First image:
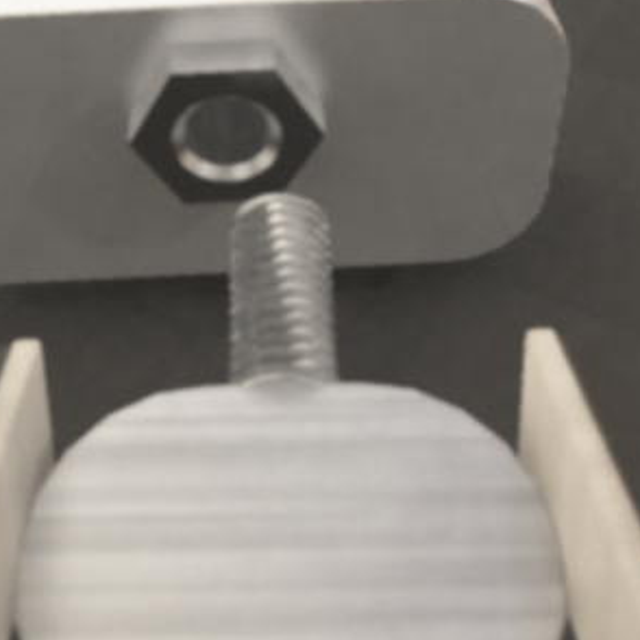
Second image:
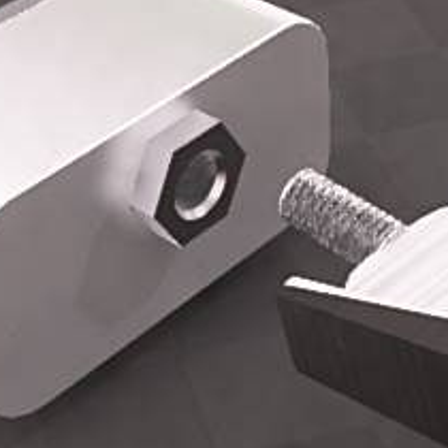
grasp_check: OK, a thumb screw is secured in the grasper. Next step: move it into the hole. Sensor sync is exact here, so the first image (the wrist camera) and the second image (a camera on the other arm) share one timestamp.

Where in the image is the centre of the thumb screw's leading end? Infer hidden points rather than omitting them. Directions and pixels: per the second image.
(298, 194)

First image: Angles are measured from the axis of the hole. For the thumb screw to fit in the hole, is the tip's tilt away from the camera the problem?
No

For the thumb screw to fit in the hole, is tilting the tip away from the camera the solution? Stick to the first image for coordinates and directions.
Yes

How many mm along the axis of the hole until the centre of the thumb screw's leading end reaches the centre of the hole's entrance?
17 mm

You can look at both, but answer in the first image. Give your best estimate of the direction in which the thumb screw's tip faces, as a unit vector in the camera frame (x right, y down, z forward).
[0.00, -0.67, 0.74]

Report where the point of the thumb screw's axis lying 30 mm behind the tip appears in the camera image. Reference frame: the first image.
(286, 511)

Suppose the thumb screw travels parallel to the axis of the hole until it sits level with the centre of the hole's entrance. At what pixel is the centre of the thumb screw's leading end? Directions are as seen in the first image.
(271, 116)

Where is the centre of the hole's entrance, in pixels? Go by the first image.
(227, 139)

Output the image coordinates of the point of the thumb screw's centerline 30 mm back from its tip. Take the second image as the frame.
(439, 282)

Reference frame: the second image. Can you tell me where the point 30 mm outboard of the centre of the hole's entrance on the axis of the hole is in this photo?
(337, 254)

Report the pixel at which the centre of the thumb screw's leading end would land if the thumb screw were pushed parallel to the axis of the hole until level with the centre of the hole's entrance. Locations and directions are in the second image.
(220, 156)

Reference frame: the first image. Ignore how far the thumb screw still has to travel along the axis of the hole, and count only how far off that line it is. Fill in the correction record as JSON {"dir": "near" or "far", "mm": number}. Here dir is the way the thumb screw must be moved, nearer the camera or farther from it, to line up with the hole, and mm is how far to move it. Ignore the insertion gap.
{"dir": "far", "mm": 3}

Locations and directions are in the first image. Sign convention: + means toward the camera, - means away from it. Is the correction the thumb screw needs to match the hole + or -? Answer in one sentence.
The correction is -.

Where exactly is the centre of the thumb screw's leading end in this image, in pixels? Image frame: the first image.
(279, 224)

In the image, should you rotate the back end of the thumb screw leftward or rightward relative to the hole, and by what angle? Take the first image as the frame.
Rightward, 2°

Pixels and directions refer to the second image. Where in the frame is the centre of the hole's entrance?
(200, 185)
